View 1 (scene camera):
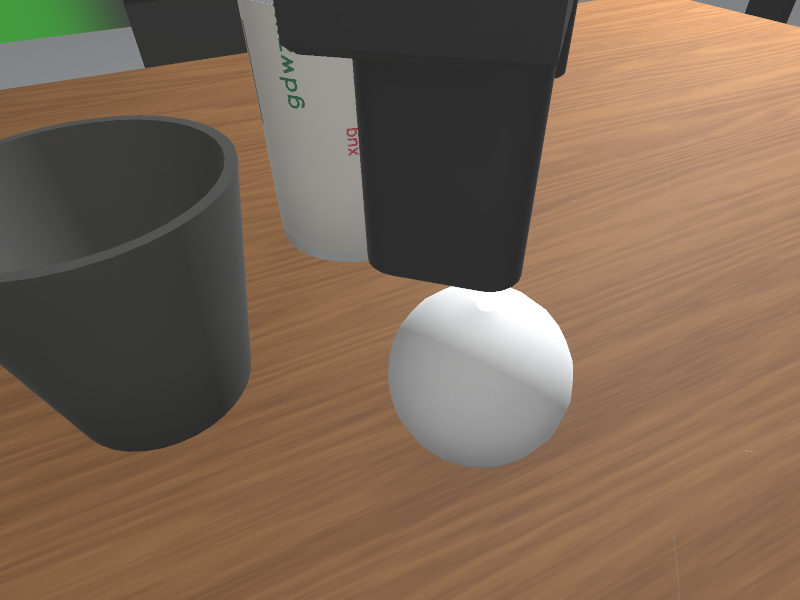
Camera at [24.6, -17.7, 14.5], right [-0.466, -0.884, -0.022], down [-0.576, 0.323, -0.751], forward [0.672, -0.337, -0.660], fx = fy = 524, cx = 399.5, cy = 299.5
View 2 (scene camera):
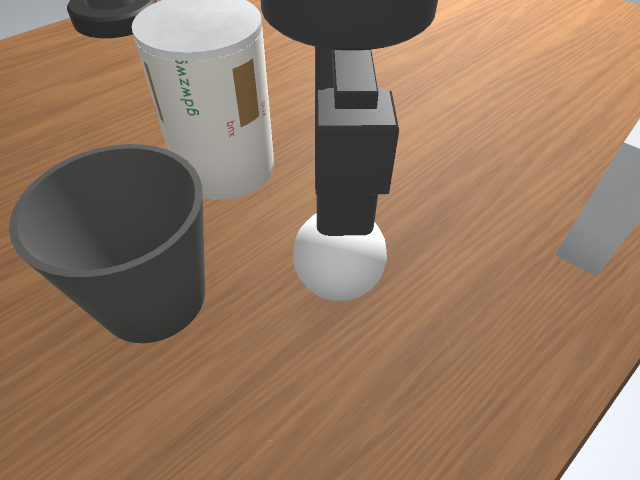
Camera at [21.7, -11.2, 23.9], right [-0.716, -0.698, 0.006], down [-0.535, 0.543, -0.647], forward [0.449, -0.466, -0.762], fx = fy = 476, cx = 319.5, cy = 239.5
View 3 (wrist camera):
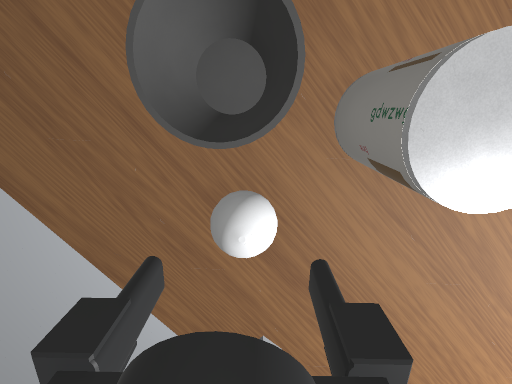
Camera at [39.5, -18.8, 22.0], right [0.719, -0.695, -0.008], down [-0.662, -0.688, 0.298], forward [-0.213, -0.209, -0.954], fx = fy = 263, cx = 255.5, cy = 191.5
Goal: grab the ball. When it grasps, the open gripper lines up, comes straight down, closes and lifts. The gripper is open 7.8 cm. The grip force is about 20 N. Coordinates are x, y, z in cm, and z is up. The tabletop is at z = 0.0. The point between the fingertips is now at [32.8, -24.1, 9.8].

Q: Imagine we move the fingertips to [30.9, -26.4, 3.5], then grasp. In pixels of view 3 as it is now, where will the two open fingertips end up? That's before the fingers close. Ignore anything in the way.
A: [197, 258] and [295, 260]

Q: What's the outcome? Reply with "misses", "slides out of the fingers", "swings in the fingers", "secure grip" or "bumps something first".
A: slides out of the fingers
